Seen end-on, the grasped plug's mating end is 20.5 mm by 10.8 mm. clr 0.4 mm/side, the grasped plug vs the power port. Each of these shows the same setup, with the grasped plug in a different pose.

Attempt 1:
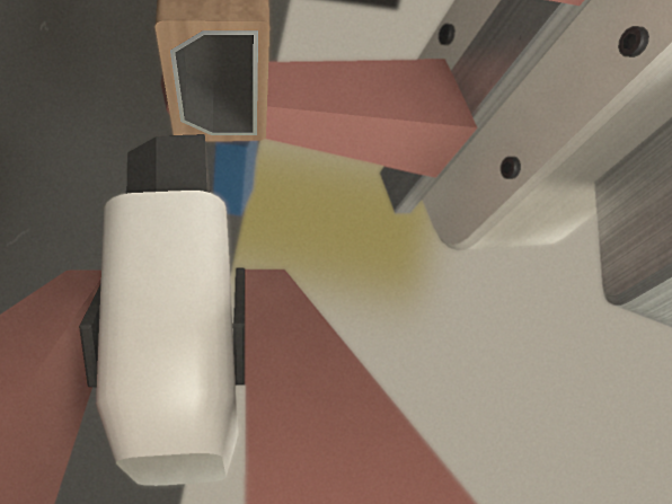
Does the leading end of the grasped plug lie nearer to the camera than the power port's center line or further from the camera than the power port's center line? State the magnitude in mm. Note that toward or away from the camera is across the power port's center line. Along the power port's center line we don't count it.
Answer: 0.9 mm further

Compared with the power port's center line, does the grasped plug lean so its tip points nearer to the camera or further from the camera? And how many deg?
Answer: 1 degree further
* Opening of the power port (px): (216, 88)
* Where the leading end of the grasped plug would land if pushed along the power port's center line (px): (177, 89)
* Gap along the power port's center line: 17.2 mm

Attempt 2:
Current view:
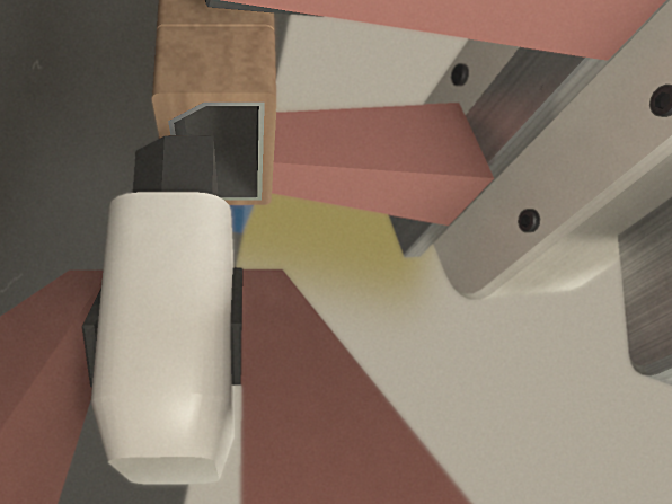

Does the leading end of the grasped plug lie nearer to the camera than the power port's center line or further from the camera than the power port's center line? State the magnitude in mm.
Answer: 2.5 mm further

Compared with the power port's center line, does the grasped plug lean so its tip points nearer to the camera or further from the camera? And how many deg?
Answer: 0 degrees
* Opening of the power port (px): (218, 156)
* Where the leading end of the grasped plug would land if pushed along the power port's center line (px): (181, 165)
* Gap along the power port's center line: 2.6 mm

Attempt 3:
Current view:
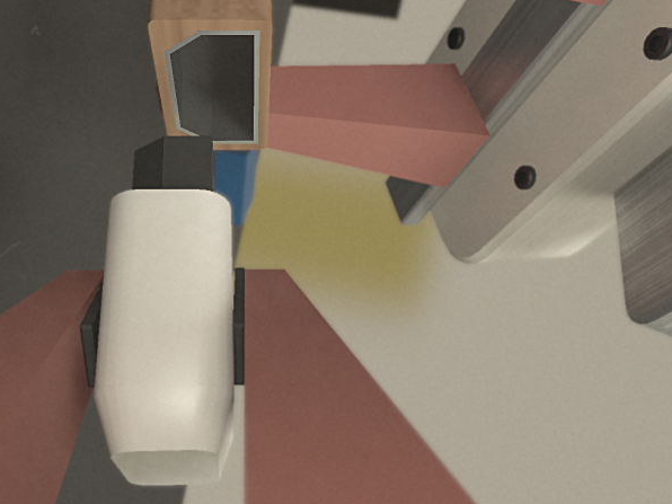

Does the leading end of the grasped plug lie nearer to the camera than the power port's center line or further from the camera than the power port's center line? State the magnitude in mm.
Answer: 6.6 mm further

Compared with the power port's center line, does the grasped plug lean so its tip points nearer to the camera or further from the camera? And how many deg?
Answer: 1 degree further
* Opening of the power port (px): (214, 93)
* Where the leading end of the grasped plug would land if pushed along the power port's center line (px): (180, 121)
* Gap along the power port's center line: 11.3 mm

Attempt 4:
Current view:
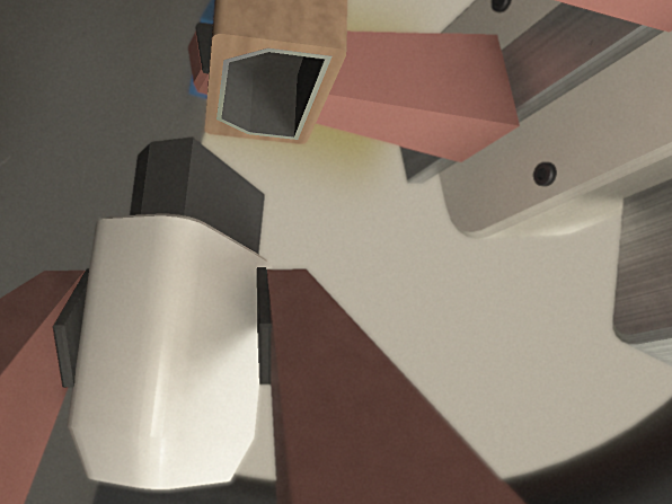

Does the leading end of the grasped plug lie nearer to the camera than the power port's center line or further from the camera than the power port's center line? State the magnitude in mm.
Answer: 4.4 mm further

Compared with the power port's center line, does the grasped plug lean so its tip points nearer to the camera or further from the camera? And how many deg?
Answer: 2 degrees nearer
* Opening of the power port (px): (266, 97)
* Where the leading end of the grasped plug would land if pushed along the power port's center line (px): (204, 107)
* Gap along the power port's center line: 9.5 mm
